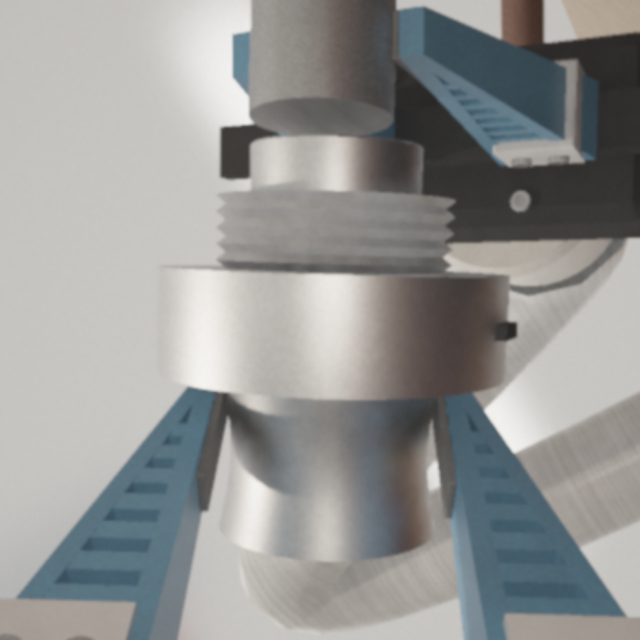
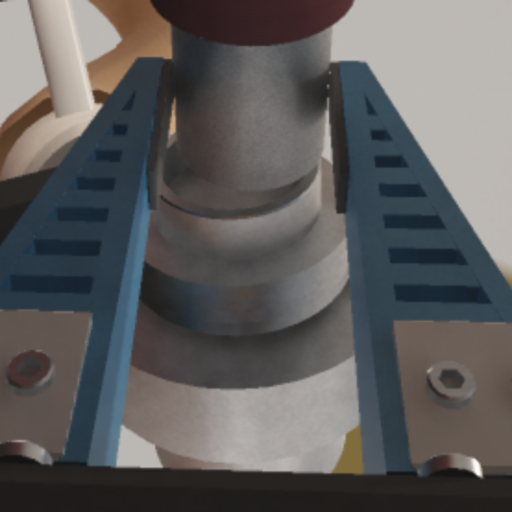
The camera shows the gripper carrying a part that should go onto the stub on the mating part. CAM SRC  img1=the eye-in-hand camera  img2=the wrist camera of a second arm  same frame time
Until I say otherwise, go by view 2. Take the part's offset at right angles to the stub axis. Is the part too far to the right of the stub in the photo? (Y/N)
N
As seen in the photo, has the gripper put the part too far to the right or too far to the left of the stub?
It has put it too far to the left.
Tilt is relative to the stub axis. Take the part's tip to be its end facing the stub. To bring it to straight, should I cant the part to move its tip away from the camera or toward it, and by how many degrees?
Tip toward the camera, 6°
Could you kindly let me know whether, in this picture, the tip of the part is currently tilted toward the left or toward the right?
The tip is tilted toward the left.
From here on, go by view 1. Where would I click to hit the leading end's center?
[337, 146]
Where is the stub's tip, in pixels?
[320, 119]
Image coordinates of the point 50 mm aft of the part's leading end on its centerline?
[329, 445]
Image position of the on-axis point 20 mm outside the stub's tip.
[317, 242]
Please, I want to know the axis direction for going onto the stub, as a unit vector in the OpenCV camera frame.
[0.03, -1.00, -0.03]
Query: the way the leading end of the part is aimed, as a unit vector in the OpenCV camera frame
[0.03, -0.99, -0.15]
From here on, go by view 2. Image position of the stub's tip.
[250, 138]
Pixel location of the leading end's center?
[234, 162]
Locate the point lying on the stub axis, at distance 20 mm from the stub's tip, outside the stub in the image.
[249, 225]
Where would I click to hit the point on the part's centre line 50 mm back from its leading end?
[246, 375]
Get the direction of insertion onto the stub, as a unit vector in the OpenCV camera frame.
[0.00, -0.79, -0.61]
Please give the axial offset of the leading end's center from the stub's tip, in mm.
4.3 mm
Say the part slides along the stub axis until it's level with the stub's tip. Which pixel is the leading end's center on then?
[234, 142]
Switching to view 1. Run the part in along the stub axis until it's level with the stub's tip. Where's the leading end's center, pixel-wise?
[337, 119]
